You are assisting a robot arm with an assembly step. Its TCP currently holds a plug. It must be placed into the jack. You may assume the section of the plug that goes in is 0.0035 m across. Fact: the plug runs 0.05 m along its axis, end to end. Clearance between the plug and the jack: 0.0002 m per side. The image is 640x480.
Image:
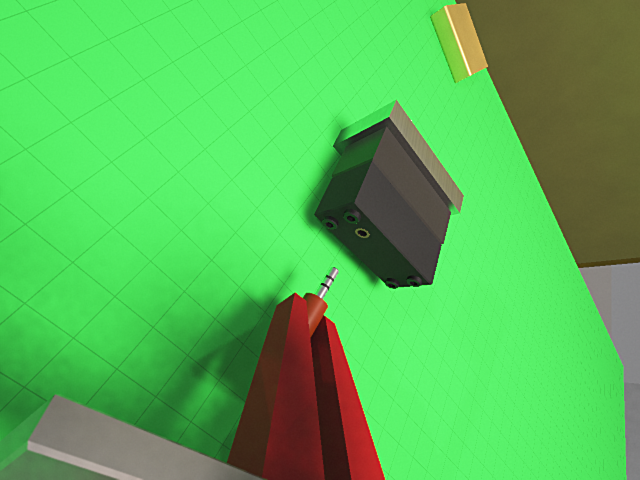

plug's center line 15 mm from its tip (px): [315, 302]
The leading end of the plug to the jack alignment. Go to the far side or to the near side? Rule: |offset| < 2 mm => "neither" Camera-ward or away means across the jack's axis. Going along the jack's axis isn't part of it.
far side
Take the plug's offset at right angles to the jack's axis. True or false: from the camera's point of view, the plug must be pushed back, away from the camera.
True
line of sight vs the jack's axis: 55°
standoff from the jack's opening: 22.4 mm
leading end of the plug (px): [335, 269]
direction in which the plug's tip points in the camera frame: [0.49, -0.74, 0.47]
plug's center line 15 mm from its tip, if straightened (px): [320, 305]
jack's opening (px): [362, 233]
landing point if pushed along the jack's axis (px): [354, 222]
